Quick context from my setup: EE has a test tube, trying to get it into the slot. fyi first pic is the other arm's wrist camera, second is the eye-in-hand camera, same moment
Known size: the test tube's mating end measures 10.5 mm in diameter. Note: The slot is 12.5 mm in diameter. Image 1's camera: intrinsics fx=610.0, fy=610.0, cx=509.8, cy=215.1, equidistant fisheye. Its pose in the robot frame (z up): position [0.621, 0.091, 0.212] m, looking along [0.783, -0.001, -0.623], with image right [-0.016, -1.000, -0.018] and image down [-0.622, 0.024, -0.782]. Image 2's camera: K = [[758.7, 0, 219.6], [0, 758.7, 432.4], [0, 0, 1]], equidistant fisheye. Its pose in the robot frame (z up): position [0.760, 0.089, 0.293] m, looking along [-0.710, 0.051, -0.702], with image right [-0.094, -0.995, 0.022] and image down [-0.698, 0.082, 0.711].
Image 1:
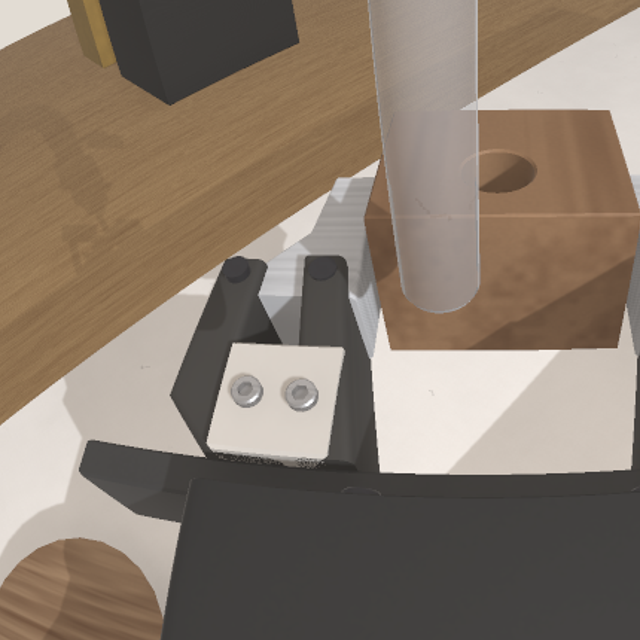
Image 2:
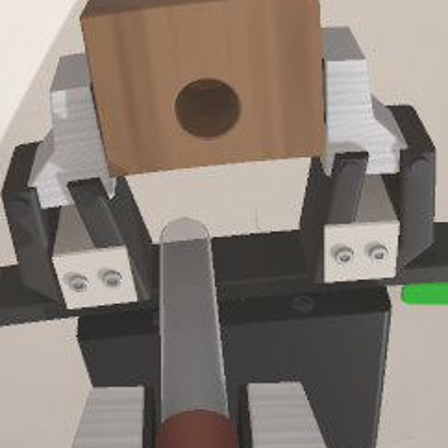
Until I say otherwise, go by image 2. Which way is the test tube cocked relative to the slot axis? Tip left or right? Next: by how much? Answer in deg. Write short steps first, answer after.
Tip at (184, 236)
50 mm back along its center line: (194, 403)
If it were straight, that would be at (186, 397)
The difference has a component of 7.8 px right
At about 6.29 px/mm, that's 7.8 / 6.29 = 1.2 mm
Its rear end leans asin(1.2 / 50) = 1° that way, so its tip points left
=> left, 1°
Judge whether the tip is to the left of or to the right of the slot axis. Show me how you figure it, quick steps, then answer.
Tip at (184, 236), slot at (206, 109)
Gap along the axis ≈ 0.3 mm
Pushed straight in, it lands at (184, 236)
Its miss has a component of 26.2 px left
Scale that way ≈ 5.01 px/mm
Offset = 26.2 / 5.01 = 5.2 mm
=> left
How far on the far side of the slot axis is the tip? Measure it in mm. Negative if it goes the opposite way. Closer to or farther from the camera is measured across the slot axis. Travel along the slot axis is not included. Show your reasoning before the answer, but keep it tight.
Image 2: tip at (184, 236), slot at (206, 109)
Image 1: tip at (440, 286), slot at (497, 169)
Let g be the gap along the axis, d the offset away from image 2's camera, and s the offset to the right in image 2
s ≈ -5.2 mm
In image 2 it looks 26.4 mm out along the axis: 0.35 g + 0.93 d + 0.05 s = 26.4
In image 1 it looks -15.3 mm out along the axis: 0.83 g - 0.56 d - 0.05 s = -15.3
Solving: g = 0.5 mm, d = 28.5 mm
=> +28.5
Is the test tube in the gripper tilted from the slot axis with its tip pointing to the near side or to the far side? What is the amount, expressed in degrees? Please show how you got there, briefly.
Tip at (184, 236)
50 mm back along its center line: (194, 403)
If it were straight, that would be at (186, 397)
The difference has a component of 6.7 px to the far side
At about 4.62 px/mm, that's 6.7 / 4.62 = 1.5 mm
Its rear end leans asin(1.5 / 50) = 2° that way, so its tip points to the near side
=> near side, 2°
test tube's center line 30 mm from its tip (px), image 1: (427, 84)
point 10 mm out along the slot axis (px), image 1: (497, 118)
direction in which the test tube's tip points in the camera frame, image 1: [-0.02, 0.76, 0.64]
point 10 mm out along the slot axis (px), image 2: (208, 128)
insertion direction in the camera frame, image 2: [-0.04, -0.71, 0.70]
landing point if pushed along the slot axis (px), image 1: (441, 288)
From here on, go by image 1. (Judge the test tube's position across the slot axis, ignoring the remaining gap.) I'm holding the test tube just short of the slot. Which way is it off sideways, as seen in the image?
Left.
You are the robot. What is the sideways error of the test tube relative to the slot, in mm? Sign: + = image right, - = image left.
-9.3 mm
